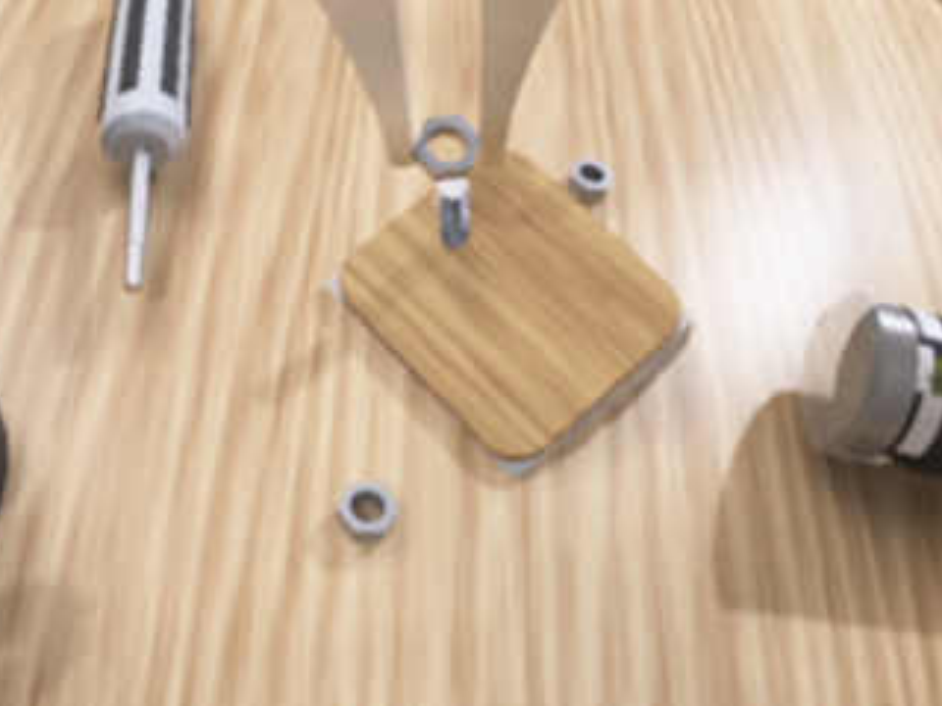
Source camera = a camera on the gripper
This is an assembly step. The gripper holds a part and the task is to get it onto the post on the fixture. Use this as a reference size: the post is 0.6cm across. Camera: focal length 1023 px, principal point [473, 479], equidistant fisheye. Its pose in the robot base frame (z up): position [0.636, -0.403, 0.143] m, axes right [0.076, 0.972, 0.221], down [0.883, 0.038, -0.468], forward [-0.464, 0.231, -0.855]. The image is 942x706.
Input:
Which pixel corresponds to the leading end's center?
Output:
[445, 154]

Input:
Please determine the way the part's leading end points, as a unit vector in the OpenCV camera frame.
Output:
[-0.11, 0.04, 0.99]

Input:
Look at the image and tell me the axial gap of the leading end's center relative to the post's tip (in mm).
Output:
24.5 mm

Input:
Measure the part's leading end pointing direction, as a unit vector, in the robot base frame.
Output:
[-0.43, 0.12, -0.89]

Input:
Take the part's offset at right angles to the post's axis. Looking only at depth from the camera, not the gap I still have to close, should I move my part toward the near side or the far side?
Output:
Toward the far side.

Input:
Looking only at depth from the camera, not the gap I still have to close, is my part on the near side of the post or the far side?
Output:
It's on the near side.

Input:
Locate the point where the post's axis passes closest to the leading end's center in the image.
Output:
[449, 108]

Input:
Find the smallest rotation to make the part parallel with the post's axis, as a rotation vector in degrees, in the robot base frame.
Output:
[5, -14, -4]

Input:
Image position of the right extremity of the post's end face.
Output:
[467, 185]

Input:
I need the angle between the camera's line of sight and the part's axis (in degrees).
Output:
21.3 deg

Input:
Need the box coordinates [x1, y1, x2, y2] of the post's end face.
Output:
[436, 173, 467, 198]

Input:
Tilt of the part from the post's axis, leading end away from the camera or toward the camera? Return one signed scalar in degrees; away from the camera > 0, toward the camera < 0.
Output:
14.4

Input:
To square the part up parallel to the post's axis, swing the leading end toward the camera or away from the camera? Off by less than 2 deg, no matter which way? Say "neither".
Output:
Toward

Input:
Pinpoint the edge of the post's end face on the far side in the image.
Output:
[451, 173]

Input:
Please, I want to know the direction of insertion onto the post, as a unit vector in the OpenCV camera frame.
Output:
[0.00, 0.29, 0.96]

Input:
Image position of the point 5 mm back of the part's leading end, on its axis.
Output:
[447, 143]

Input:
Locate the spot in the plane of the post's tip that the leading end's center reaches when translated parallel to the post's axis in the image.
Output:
[448, 229]

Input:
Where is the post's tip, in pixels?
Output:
[451, 186]

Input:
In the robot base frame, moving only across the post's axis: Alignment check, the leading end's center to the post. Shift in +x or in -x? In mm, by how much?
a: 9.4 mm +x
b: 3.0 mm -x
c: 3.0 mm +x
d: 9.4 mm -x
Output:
d

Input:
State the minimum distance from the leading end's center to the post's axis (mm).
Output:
9.7 mm
